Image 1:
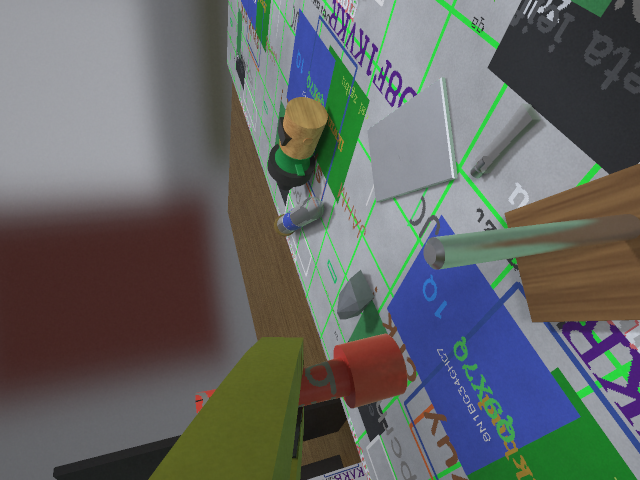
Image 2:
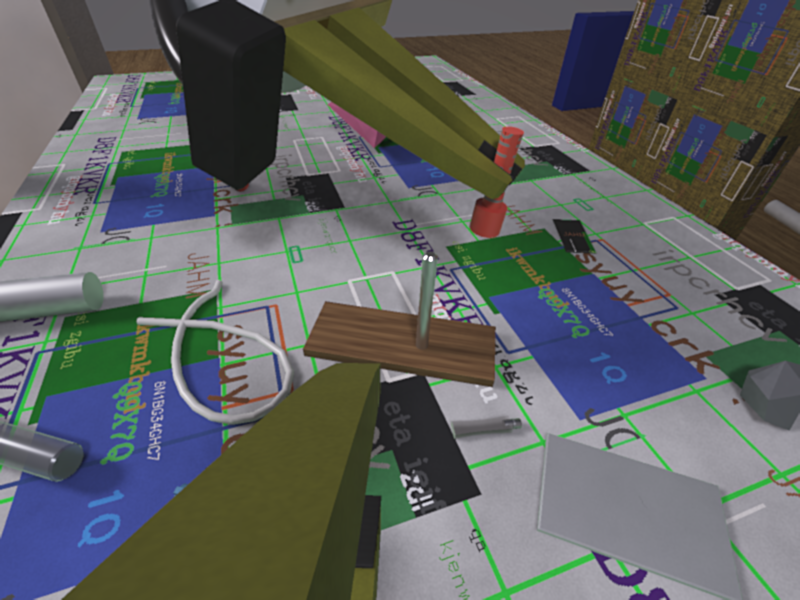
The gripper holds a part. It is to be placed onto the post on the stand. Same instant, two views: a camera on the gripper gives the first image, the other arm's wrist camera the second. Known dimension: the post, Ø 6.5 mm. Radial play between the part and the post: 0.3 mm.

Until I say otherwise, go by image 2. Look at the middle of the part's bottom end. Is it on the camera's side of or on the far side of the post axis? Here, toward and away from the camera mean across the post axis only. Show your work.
Image 2: leading end at (484, 229), post at (430, 254)
Image 1: leading end at (393, 363), post at (429, 254)
Let g be the gap along the axis, d the offset away from image 2's camera, and s the offset to the right in image 2
s ≈ 21.6 mm
In image 2 it looks 13.0 mm out along the axis: 0.81 g + 0.59 d - 0.04 s = 13.0
In image 1 it looks 24.2 mm across the axis (down is positive): 1.0 d + 0.1 s = 24.2
Solving: g = 1.1 mm, d = 22.0 mm
So: Far side
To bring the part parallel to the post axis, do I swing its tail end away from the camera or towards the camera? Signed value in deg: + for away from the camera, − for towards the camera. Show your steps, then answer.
If it were straight, the part would be seen about 58° from end-on
It's seen about 61° from end-on
Its tail end leans 61 - 58 = 3° away from the camera, so its leading end points towards the camera
So: -3
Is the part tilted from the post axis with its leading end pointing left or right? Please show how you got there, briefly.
Leading end at (484, 229)
30 mm back along its center line: (502, 166)
If it were straight, that would be at (496, 166)
The difference has a component of 6.3 px right
At about 2.52 px/mm, that's 6.3 / 2.52 = 2.5 mm
Its tail end leans asin(2.5 / 30) = 5° that way, so its leading end points left
So: Left
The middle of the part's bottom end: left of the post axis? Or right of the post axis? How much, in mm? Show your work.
Leading end at (484, 229), post at (430, 254)
Gap along the axis ≈ 1.1 mm
Pushed straight on, it lands at (484, 231)
Its miss has a component of 49.7 px right
Scale that way ≈ 2.31 px/mm
Offset = 49.7 / 2.31 = 21.5 mm
So: Right, 21.5 mm
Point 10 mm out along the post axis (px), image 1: (384, 260)
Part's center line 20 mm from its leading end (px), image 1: (312, 384)
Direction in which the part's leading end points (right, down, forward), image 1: [0.95, -0.15, 0.27]
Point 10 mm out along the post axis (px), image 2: (432, 234)
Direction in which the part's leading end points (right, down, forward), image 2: [-0.11, 0.75, 0.65]
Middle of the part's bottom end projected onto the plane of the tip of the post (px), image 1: (397, 362)
